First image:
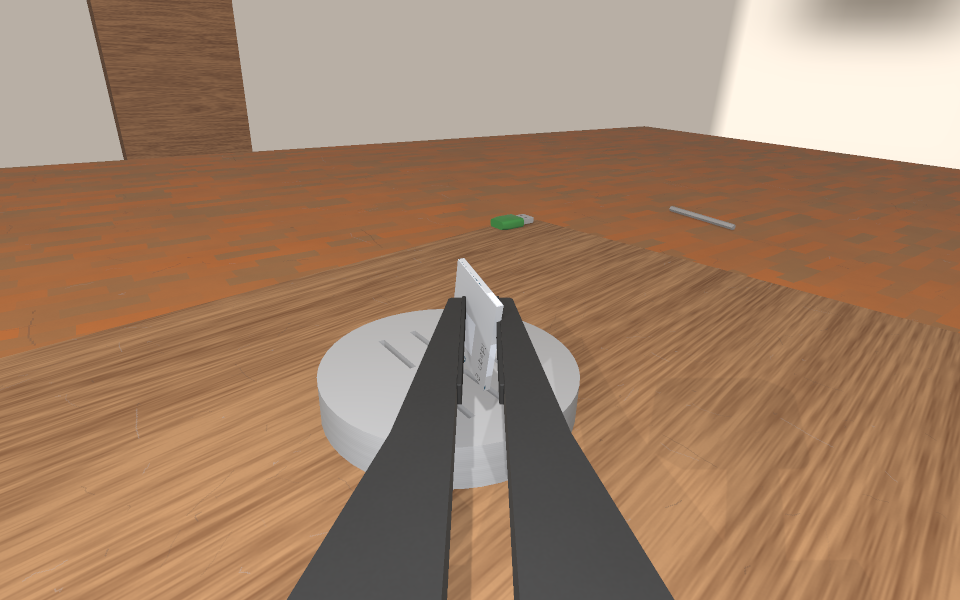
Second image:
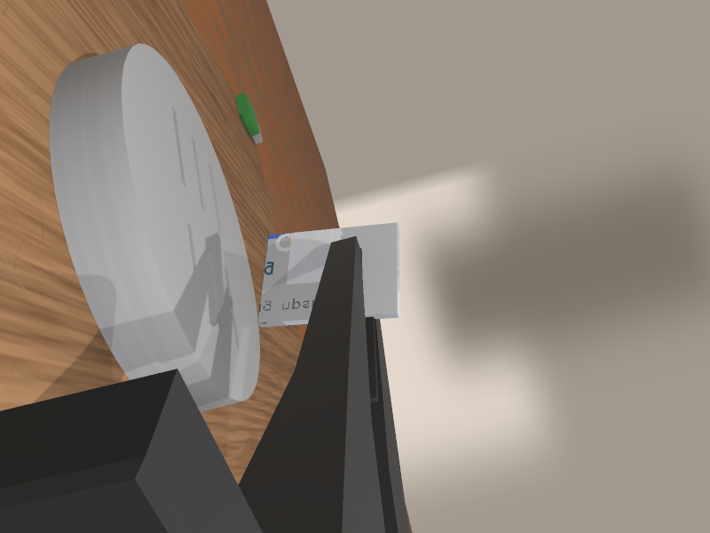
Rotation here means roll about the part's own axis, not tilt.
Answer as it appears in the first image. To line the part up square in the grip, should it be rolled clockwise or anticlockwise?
clockwise
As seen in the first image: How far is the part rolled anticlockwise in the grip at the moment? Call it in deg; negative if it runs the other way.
27
